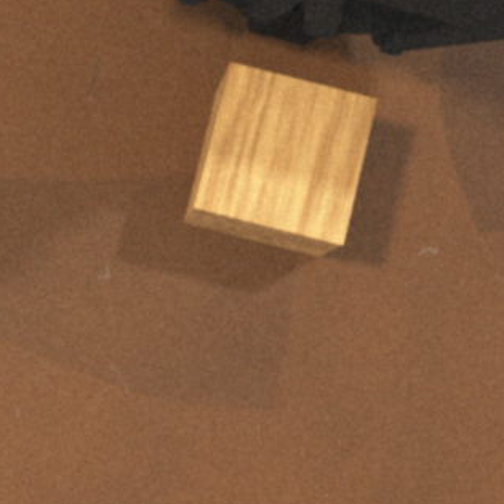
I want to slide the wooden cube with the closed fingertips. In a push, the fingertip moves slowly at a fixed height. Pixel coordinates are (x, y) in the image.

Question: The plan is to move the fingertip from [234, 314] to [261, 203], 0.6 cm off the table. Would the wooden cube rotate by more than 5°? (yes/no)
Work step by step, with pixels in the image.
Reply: In the image, it goes mostly up.
The center of mass is at [276, 163]. Projected to the push's height, it's at [271, 169].
The push's line passes through the center of mass.
Pushing up, through the center of mass, slides it with almost no turn.
Answer: no
